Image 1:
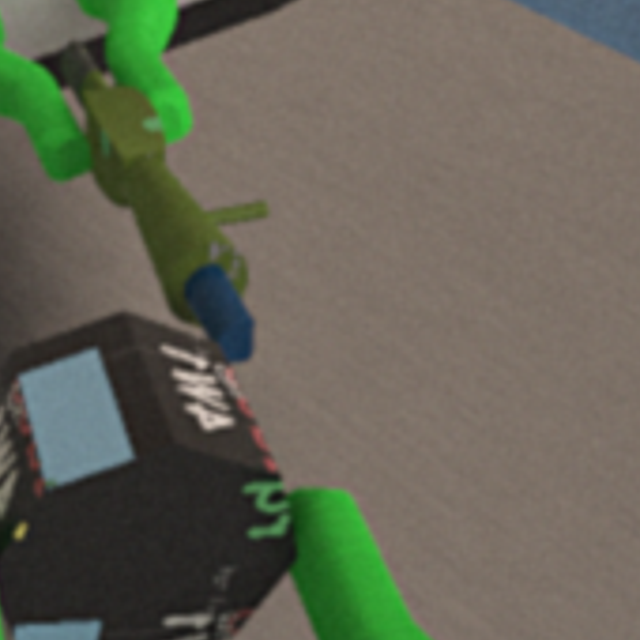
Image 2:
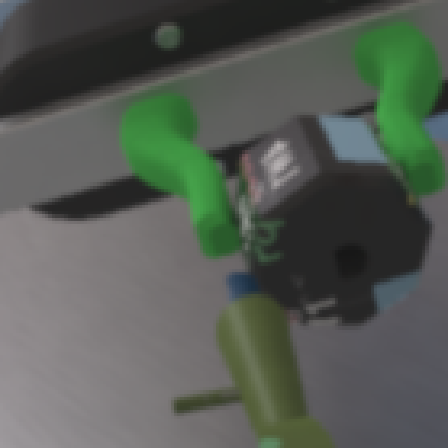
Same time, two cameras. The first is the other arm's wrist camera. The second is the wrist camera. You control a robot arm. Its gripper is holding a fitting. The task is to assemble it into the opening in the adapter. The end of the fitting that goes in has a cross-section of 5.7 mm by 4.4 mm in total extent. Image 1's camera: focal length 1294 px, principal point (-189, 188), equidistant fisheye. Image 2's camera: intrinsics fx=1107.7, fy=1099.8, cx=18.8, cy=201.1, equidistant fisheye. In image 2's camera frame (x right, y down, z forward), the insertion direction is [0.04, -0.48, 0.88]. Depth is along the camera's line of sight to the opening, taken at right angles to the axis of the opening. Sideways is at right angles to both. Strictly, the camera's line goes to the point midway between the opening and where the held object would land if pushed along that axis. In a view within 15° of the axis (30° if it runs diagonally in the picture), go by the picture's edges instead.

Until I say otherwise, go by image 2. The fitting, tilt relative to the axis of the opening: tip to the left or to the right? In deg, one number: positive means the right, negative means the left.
-3
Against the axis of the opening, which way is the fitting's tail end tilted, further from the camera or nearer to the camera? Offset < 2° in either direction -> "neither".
neither
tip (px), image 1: (240, 343)
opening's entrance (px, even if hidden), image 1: (94, 430)
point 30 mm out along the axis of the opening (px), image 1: (44, 272)
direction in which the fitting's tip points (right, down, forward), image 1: [0.07, 0.49, -0.87]
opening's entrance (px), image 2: (348, 262)
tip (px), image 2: (238, 287)
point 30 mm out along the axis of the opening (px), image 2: (396, 387)
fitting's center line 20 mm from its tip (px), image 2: (264, 369)
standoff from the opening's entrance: 6.4 mm
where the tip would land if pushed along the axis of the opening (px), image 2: (232, 263)
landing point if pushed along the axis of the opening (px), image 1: (258, 379)
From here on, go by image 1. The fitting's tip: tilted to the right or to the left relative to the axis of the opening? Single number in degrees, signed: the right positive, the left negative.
2
